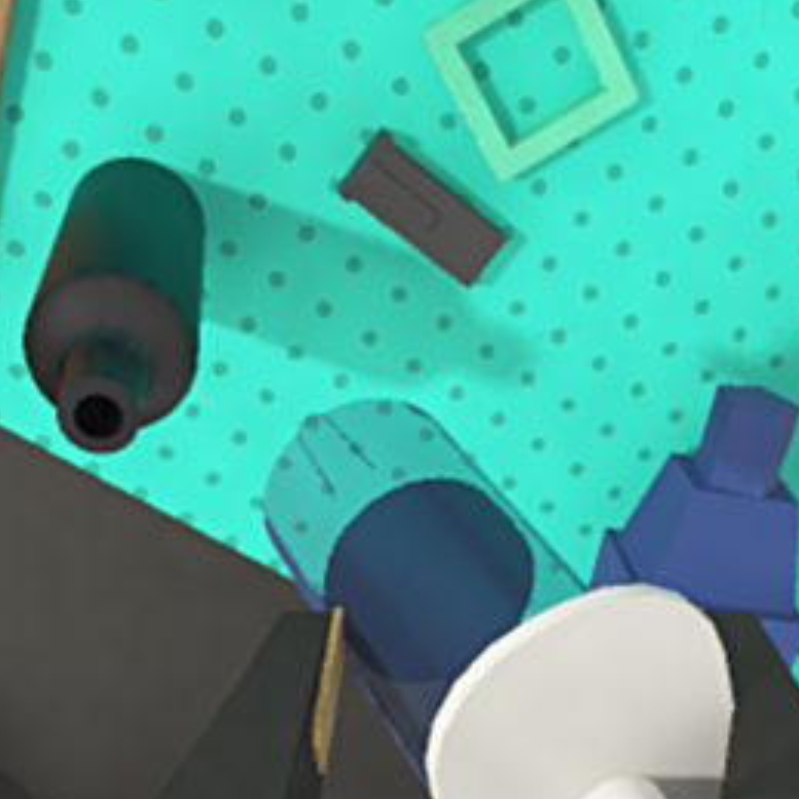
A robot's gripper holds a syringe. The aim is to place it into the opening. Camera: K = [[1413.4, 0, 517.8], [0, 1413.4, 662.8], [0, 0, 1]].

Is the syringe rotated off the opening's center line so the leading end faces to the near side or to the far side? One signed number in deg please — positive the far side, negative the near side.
-3
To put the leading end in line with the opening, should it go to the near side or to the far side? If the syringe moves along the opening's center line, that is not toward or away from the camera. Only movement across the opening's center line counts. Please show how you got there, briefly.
Leading end at (314, 429), opening at (98, 417)
Gap along the axis ≈ 12.2 mm
Pushed straight in, it lands at (309, 391)
Its miss has a component of 42.5 px to the near side
Scale that way ≈ 7.65 px/mm
Offset = 42.5 / 7.65 = 5.6 mm
Final answer: far side
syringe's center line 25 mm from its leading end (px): (396, 536)
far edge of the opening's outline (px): (98, 439)
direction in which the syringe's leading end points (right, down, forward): [-0.44, -0.56, 0.70]
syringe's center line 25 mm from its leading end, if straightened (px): (326, 525)
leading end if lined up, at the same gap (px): (90, 458)
